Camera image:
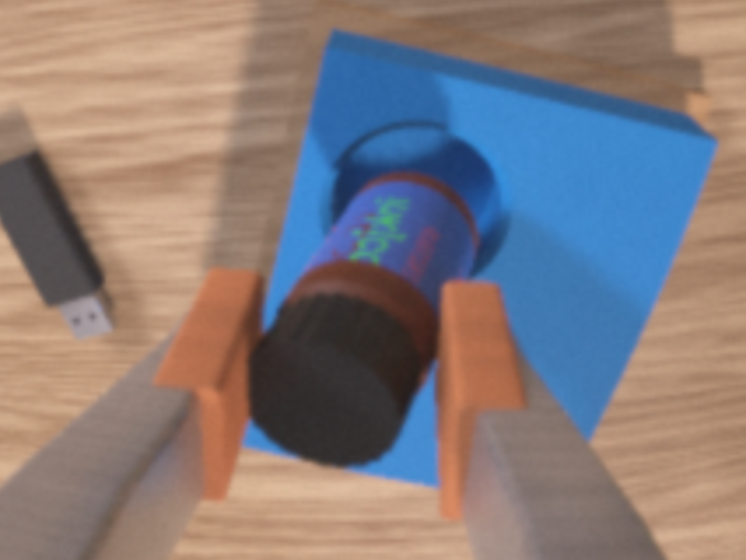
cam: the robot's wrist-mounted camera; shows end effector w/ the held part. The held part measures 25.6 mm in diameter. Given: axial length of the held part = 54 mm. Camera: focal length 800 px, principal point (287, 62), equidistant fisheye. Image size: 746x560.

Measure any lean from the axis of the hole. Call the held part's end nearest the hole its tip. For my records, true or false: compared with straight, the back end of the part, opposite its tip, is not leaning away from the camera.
False
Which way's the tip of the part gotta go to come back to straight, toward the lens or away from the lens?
Away
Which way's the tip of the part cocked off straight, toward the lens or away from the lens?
Toward
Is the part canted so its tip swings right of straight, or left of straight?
Right
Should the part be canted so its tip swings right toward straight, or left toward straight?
Left
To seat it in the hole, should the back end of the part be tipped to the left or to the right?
right
